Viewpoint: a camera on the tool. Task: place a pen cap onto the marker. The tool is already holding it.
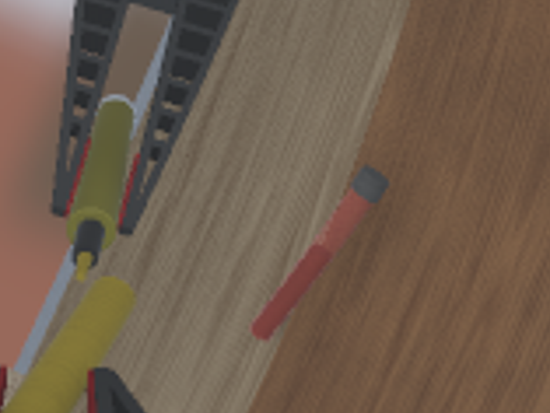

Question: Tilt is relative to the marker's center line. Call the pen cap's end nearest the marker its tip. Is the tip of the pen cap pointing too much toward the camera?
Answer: Yes
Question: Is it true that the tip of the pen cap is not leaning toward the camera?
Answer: No
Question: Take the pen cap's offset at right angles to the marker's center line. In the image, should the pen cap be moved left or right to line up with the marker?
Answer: Left
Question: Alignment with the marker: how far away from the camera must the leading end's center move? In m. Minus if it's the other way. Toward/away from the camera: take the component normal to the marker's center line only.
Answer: 0.0034
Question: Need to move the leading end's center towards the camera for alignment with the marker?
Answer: no
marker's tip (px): (80, 277)
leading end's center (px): (113, 296)
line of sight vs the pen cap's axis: 38.2°
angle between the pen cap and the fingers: 28.2°
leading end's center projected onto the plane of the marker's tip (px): (117, 270)
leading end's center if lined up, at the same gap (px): (74, 303)
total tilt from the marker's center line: 14.6°
